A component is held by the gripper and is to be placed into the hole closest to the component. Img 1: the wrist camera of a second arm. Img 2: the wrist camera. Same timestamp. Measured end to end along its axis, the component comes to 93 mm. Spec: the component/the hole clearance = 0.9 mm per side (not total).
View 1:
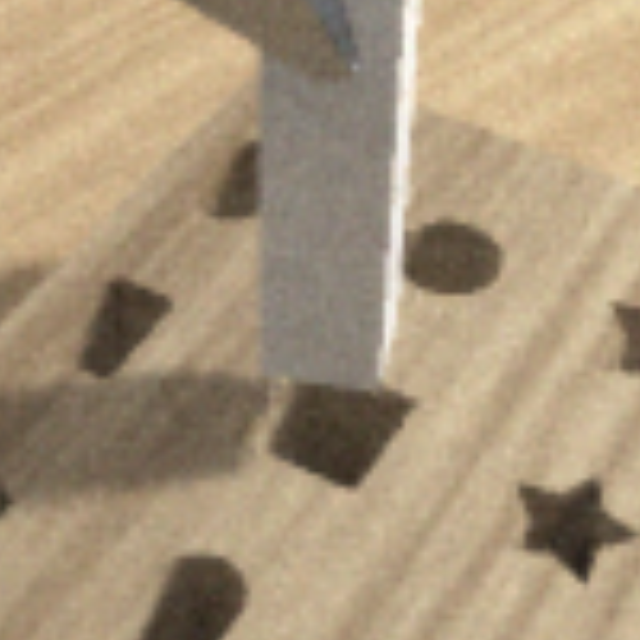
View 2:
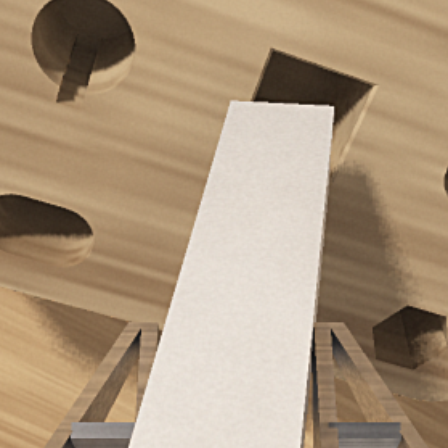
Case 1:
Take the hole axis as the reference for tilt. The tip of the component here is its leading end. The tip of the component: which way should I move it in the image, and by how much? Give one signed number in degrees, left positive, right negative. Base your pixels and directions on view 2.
7°
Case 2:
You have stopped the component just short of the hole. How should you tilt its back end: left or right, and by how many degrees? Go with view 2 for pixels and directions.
Right, 7°
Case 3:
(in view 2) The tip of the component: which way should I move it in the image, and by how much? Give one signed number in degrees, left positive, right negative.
7°
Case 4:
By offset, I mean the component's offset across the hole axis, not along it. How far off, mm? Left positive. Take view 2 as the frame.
4.4 mm
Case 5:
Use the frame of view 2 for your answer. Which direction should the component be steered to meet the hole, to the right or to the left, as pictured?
It should be steered to the right.
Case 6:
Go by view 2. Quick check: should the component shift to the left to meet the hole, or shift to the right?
It should shift to the right.
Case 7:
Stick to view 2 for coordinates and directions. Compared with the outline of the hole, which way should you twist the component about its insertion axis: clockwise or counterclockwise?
Twist it clockwise.
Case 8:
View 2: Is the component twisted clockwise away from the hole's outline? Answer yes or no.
No
